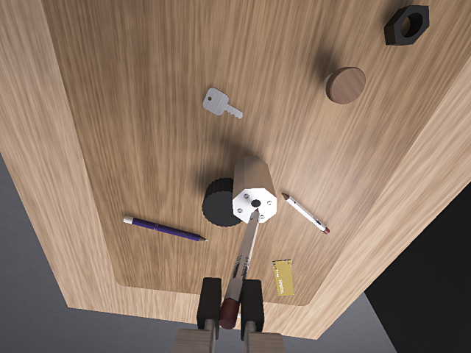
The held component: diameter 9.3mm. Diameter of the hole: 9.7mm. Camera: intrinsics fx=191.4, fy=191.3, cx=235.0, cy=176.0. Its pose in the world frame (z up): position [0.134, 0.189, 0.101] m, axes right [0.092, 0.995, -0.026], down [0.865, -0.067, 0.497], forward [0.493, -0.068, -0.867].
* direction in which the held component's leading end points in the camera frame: [0.25, -0.39, 0.89]
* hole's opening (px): [256, 203]
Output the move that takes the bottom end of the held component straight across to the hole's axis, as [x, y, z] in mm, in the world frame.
[-5.9, -1.3, 0.0]
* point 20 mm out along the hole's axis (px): [257, 217]
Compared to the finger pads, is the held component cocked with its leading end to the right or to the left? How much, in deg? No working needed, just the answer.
right, 13 degrees
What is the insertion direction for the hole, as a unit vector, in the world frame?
[0.00, 0.00, -1.00]
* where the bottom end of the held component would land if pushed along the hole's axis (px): [257, 208]
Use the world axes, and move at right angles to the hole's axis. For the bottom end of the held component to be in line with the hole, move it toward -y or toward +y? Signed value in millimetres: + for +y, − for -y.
-1
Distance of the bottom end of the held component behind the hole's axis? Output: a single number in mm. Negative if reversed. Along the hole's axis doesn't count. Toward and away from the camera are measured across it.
6
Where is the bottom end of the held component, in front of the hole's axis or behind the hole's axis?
behind
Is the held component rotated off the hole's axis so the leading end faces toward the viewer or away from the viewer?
away
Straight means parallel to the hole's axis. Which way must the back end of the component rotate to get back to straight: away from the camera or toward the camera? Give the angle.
Away from the camera, 8°
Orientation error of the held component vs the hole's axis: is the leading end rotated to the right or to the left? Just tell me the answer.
right
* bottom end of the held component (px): [257, 208]
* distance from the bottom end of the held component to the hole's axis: 6 mm
